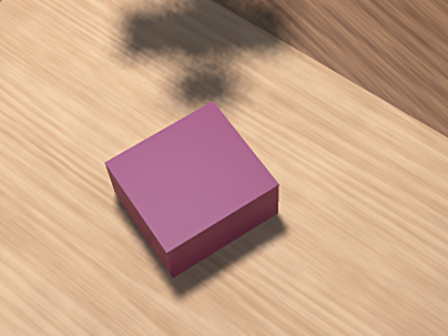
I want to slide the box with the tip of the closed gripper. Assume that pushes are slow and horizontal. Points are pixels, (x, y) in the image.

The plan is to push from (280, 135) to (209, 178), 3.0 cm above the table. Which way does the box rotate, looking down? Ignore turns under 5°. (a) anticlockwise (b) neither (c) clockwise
b
